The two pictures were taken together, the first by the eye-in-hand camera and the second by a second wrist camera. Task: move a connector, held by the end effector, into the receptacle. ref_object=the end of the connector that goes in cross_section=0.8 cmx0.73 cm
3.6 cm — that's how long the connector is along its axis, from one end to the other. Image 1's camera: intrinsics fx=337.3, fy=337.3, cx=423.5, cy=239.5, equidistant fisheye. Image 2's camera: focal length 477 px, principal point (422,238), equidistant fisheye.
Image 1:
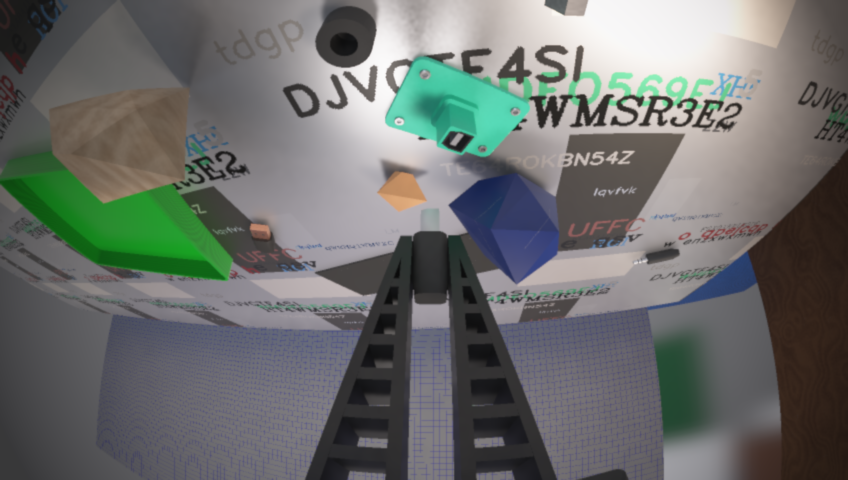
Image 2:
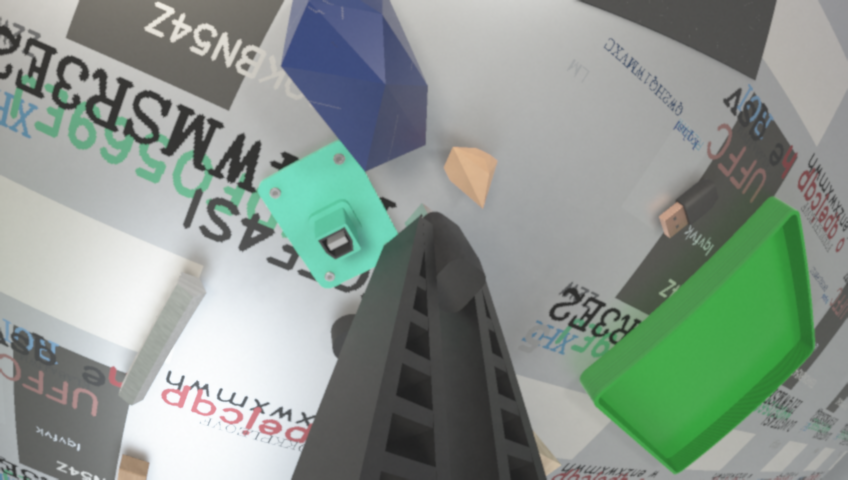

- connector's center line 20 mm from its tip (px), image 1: (430,258)
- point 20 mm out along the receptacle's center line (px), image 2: (342,277)
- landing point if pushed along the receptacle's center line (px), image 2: (412,199)
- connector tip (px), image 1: (429,213)
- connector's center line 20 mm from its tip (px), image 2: (438,252)
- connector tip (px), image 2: (422,219)
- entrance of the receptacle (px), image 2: (337,244)
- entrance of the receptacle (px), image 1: (456,141)

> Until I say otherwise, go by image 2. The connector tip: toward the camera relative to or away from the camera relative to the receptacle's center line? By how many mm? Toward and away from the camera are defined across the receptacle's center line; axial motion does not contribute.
8.3 mm toward
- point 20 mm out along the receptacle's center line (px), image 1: (460,184)
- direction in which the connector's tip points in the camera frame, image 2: [-0.21, -0.47, 0.86]

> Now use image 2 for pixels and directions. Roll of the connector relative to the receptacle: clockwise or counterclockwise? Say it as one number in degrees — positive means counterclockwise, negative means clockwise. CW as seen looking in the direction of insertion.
25

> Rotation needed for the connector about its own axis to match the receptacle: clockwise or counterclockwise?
clockwise
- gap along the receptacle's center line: 14.4 mm
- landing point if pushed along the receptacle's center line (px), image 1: (429,185)
